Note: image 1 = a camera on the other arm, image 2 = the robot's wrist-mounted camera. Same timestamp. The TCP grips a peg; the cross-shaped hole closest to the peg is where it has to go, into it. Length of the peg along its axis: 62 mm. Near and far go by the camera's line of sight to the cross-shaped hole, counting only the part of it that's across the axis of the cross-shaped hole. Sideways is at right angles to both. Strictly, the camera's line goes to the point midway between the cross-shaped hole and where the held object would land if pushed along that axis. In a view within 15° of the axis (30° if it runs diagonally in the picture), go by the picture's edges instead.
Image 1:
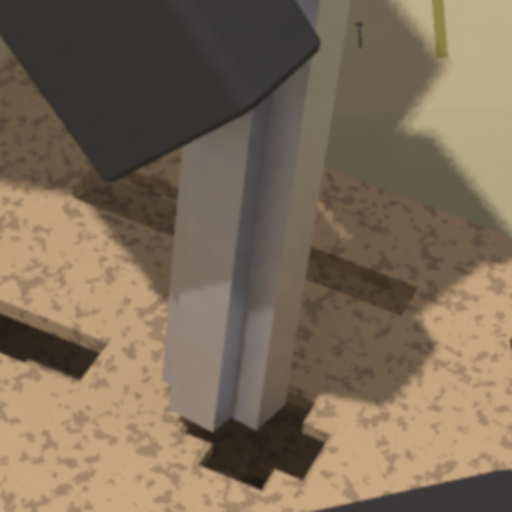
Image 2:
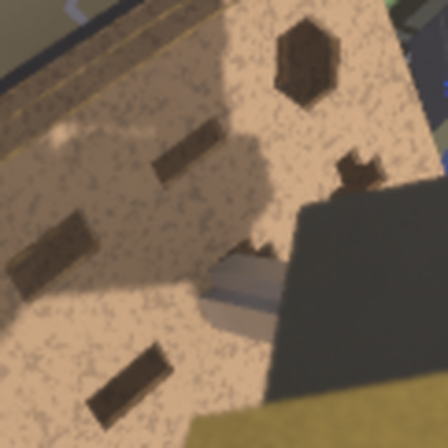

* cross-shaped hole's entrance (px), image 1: (258, 429)
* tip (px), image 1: (222, 397)
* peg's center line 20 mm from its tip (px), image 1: (242, 237)
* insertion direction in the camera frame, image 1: [-0.11, 0.57, 0.82]
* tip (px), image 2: (231, 293)
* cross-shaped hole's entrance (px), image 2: (252, 281)
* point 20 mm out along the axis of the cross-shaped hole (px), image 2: (334, 309)
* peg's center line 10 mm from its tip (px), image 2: (266, 301)
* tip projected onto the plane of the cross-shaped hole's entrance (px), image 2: (227, 292)
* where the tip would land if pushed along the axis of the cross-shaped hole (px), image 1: (222, 403)
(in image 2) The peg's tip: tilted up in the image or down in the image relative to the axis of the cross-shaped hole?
down
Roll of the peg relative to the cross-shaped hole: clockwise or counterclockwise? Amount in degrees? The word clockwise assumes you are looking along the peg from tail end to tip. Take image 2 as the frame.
clockwise, 9°
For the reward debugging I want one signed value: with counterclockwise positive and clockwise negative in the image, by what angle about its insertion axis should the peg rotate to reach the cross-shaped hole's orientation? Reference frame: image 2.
9°
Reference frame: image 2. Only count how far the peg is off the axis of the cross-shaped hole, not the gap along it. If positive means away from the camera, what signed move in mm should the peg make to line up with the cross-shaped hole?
+4 mm
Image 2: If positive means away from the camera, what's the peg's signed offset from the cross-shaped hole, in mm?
-4 mm
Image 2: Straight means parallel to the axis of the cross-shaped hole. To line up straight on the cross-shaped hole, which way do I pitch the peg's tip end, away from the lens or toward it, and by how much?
Toward the lens, 7°
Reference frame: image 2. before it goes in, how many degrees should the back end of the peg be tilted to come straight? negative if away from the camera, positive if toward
-7°
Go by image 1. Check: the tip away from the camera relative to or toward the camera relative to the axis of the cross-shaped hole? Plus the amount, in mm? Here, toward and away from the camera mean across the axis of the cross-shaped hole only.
away, 3 mm
